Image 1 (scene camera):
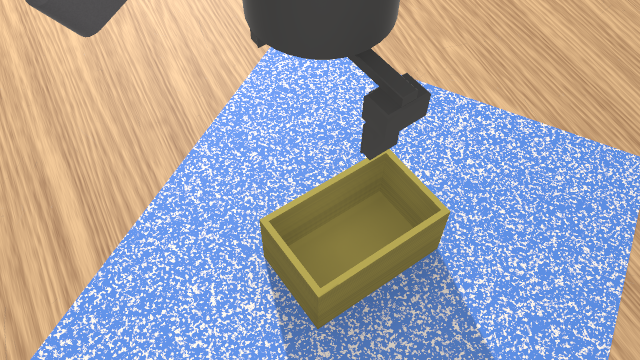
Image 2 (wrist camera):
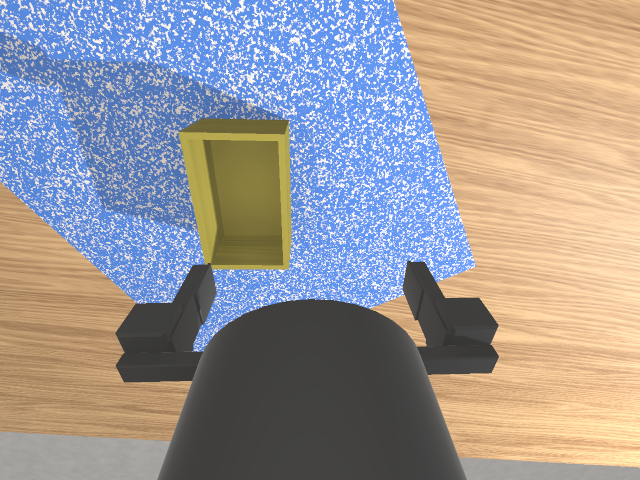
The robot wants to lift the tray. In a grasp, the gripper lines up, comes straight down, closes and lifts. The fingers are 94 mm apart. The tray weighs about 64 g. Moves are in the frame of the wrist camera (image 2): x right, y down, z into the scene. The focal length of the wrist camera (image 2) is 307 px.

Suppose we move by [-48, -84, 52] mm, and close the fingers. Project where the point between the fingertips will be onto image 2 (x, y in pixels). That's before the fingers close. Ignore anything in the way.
[240, 140]

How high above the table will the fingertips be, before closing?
23 mm

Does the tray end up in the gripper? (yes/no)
yes
